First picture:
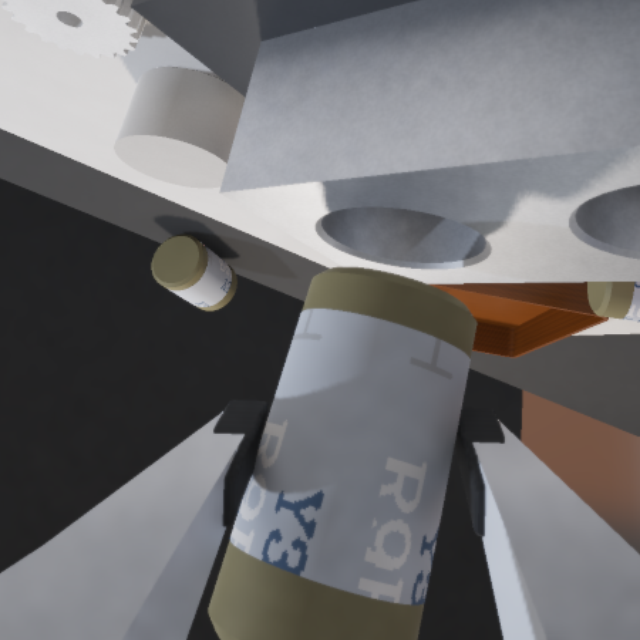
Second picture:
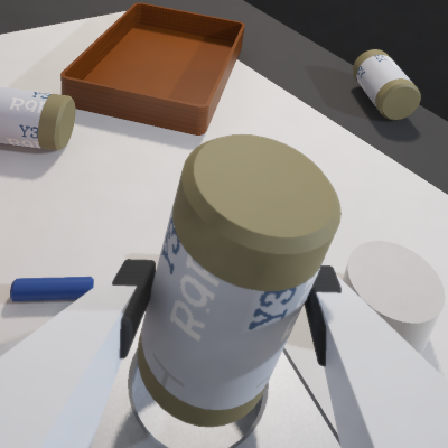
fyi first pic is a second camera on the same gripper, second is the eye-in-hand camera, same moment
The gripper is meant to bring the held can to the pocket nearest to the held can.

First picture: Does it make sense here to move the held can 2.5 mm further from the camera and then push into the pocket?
Not yet. Swing the held can's back end 7° to the right, pivoting on its leading end. Then make that move, and guide it straight in.
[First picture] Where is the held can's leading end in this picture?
[395, 294]
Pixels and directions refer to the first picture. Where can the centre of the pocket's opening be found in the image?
[401, 241]
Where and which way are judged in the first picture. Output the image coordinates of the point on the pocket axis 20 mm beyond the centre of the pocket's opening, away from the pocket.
[389, 338]
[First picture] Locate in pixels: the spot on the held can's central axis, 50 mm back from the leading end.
[321, 588]
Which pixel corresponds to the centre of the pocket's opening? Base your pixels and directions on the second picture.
[199, 376]
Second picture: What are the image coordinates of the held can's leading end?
[202, 357]
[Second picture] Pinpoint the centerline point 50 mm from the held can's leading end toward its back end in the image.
[253, 211]
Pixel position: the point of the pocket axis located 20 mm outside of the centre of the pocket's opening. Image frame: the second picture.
[206, 327]
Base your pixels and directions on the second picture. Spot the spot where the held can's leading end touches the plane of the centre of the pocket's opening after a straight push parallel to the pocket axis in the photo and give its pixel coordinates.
[198, 385]
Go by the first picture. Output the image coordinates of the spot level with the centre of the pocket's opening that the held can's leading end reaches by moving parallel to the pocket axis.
[402, 237]
